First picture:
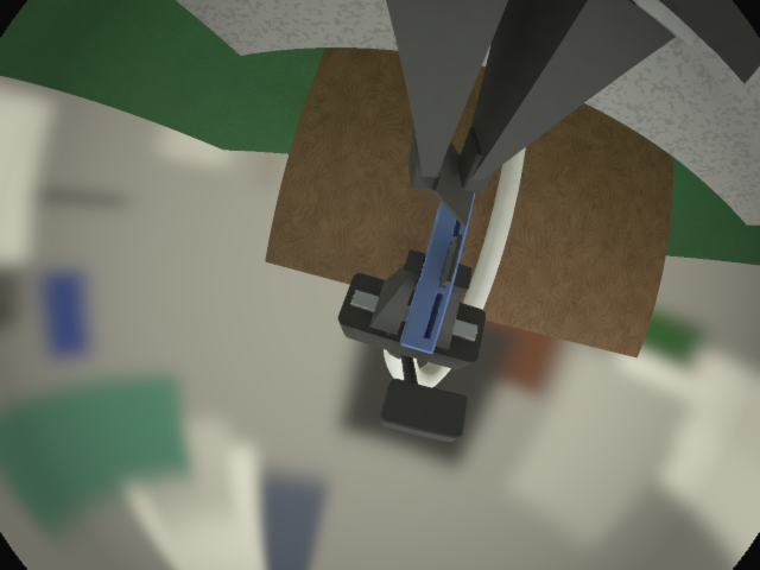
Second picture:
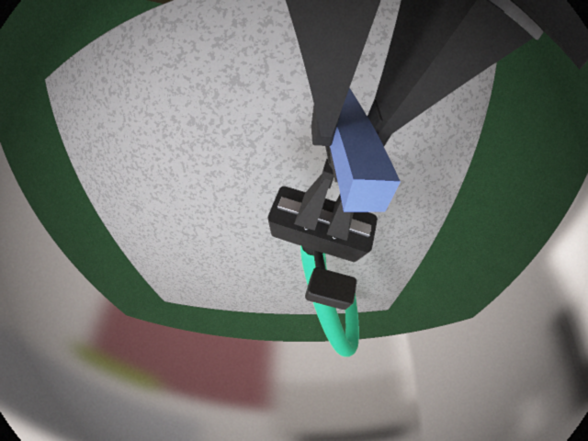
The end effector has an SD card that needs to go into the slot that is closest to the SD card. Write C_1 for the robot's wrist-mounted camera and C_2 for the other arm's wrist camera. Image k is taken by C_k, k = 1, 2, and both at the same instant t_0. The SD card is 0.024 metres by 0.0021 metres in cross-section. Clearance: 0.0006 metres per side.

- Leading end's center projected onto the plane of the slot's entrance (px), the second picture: (332, 121)
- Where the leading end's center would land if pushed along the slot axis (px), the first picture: (458, 220)
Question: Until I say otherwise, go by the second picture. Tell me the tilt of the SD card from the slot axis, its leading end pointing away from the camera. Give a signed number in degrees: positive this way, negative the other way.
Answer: -9
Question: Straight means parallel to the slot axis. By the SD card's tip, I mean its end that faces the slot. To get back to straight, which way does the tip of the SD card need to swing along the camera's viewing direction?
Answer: Away from the camera
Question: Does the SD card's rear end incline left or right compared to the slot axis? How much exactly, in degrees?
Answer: Right, 33°
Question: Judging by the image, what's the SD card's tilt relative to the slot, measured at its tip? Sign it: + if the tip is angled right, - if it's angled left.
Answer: -33°
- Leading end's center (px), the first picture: (470, 203)
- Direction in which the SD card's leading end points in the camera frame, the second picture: [-0.56, -0.46, -0.69]
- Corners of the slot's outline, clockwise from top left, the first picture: (462, 195), (467, 197), (458, 237), (452, 235)
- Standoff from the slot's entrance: 26.6 mm
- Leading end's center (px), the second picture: (327, 153)
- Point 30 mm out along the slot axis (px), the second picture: (326, 154)
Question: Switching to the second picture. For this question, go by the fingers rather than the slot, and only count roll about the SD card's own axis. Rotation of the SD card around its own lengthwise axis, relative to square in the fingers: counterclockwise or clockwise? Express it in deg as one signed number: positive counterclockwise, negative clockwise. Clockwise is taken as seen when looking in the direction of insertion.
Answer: -24
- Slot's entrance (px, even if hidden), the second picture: (331, 119)
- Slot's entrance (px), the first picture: (460, 215)
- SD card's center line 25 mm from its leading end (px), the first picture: (448, 173)
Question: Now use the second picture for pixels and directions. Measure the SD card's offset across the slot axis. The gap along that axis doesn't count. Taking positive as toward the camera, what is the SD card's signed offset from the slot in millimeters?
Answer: +2.7 mm
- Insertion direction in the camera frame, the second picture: [0.01, -0.57, -0.82]
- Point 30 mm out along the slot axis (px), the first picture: (473, 195)
